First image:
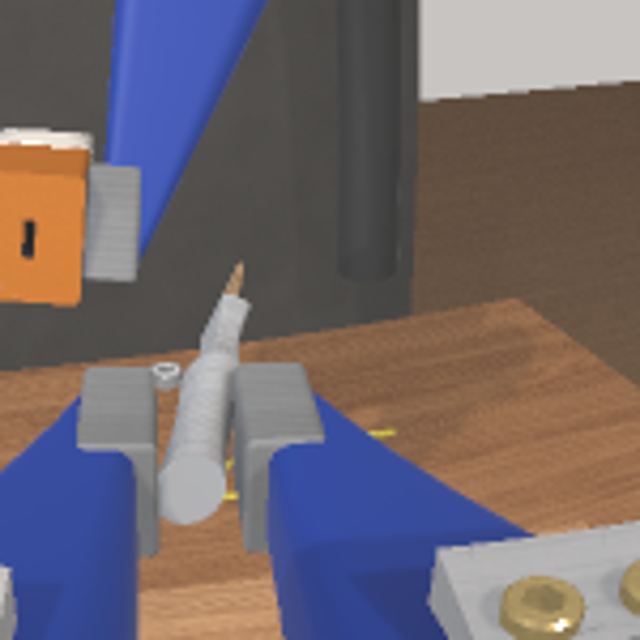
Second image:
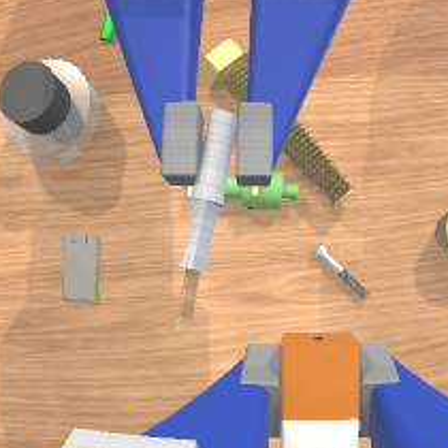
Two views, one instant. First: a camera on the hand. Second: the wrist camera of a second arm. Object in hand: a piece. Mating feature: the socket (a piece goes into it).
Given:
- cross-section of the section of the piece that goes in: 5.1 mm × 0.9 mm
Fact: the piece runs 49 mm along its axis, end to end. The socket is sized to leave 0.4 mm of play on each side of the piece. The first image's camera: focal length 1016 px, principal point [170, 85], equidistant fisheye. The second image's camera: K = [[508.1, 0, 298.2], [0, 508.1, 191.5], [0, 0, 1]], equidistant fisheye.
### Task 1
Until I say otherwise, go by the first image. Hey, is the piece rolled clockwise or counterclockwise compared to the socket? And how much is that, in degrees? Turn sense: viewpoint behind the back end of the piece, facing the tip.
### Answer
Can't tell exactly from this view: probably between 37 deg clockwise and 7 deg clockwise. I'd look again from closer, or from another side.
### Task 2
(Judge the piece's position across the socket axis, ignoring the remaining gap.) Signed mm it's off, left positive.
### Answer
-28.9 mm
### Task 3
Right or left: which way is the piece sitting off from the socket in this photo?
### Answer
right
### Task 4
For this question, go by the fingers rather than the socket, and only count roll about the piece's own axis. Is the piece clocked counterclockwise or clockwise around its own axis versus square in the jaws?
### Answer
clockwise
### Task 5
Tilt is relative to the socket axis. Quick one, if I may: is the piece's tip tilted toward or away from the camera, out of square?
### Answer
Toward
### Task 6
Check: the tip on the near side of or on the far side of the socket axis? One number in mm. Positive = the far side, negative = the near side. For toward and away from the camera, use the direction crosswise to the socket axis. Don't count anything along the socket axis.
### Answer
4.5
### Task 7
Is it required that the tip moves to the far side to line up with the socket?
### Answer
no
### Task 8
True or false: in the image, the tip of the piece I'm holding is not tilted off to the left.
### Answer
True
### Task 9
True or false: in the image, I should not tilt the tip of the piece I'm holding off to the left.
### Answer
False
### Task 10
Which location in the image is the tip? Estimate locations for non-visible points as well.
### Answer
[234, 278]
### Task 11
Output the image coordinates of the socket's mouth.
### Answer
[28, 239]
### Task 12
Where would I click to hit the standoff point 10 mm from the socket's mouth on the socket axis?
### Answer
[20, 266]
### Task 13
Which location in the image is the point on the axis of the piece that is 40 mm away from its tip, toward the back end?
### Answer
[200, 439]
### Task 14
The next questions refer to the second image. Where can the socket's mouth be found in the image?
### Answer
[318, 338]
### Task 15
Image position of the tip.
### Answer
[182, 331]
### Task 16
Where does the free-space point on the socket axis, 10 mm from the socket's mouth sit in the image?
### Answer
[318, 290]
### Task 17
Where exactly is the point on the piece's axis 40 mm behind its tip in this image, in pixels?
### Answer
[216, 153]
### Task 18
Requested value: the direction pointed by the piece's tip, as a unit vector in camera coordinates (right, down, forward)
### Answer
[-0.17, 0.96, -0.21]
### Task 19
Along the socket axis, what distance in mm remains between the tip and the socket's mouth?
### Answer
0.5 mm
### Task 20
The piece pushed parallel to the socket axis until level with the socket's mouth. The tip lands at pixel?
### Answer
[182, 333]
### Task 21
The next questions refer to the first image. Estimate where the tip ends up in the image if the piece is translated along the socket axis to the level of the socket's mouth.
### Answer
[234, 276]
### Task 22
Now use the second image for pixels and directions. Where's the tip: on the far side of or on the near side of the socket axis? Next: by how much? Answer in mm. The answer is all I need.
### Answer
far side, 6.6 mm
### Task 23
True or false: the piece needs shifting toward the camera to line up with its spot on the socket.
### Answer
True
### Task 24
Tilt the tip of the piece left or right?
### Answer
Right
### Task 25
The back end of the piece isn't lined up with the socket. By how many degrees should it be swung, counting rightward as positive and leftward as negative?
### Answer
-10°
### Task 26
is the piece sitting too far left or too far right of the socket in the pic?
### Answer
too far left
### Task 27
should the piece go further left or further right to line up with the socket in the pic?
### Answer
further right
